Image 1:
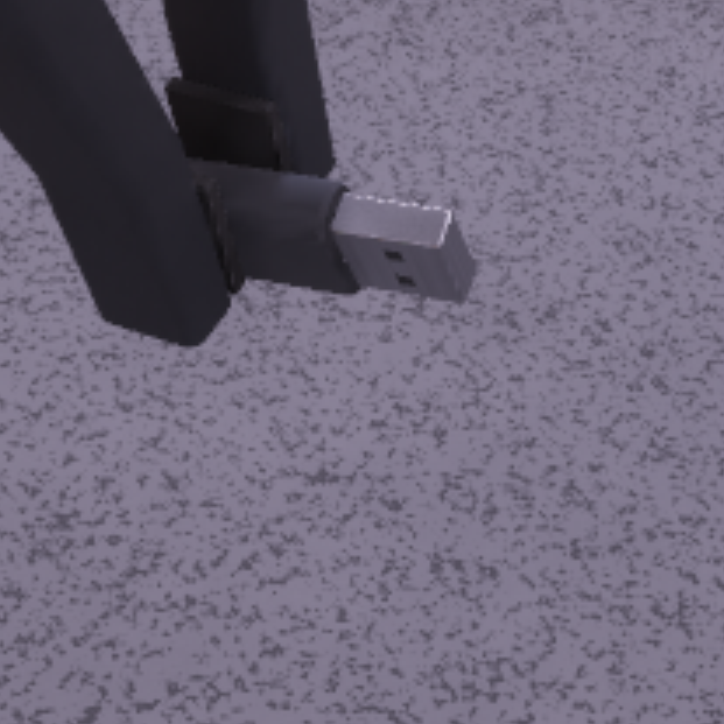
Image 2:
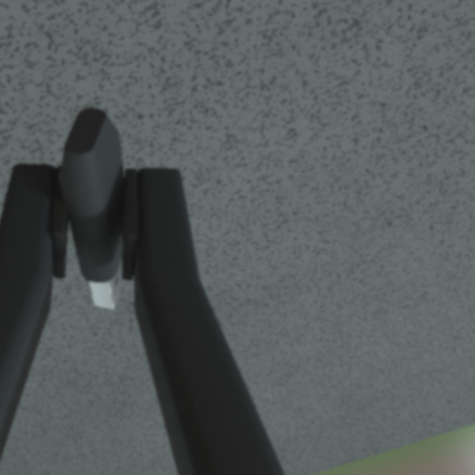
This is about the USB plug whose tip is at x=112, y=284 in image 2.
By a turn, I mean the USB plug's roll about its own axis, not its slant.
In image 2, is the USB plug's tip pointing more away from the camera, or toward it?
Away
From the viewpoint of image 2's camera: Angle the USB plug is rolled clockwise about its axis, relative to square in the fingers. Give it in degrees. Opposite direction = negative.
15
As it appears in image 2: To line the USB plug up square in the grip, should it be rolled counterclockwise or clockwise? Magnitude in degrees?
Counterclockwise, 15 deg
